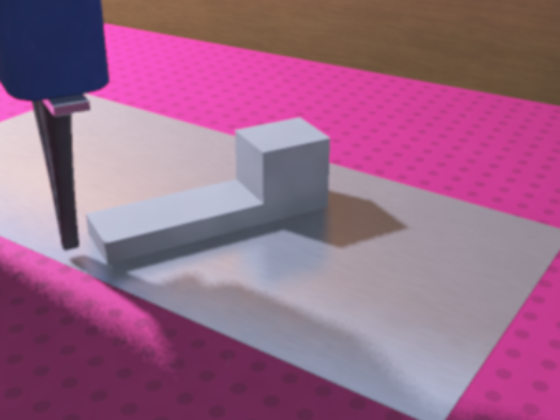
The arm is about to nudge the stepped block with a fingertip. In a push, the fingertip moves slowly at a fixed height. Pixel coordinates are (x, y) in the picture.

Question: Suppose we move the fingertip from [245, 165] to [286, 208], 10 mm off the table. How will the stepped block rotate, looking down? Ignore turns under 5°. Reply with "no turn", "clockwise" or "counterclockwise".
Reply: clockwise
